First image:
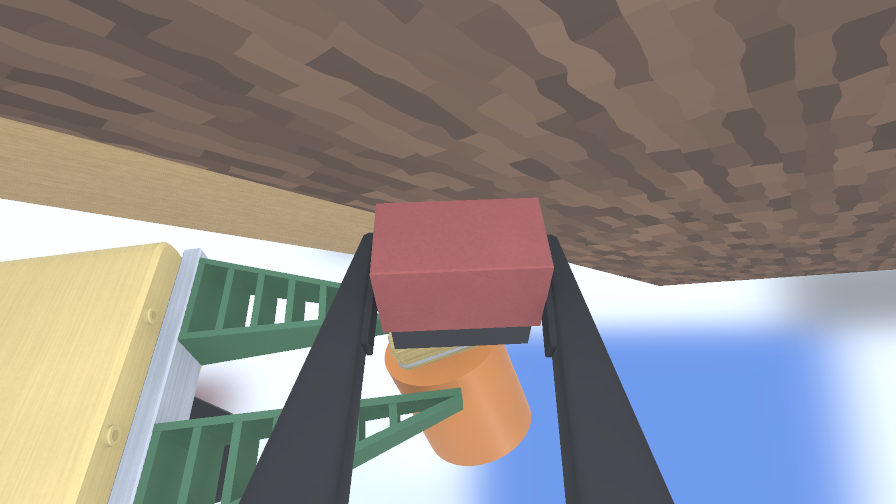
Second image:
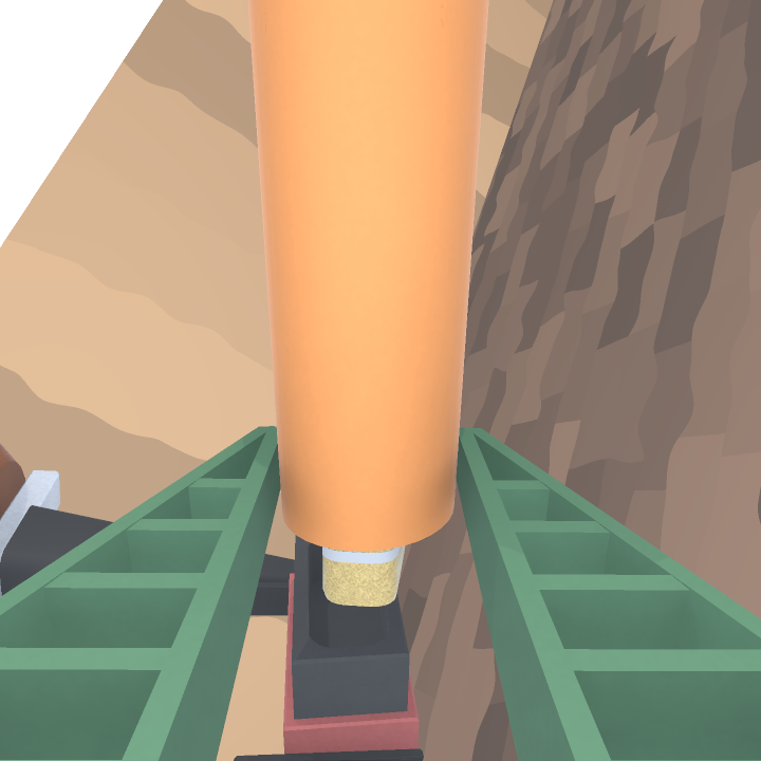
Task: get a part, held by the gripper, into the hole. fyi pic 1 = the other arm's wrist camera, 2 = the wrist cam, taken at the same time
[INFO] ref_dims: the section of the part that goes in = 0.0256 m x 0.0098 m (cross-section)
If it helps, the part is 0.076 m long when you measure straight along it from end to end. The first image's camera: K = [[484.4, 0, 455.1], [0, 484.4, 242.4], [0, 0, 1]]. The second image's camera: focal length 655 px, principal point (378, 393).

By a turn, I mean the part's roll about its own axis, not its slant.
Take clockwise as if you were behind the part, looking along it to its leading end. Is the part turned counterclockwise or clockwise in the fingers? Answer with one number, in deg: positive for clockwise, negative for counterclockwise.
7.1
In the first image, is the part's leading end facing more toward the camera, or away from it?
Toward
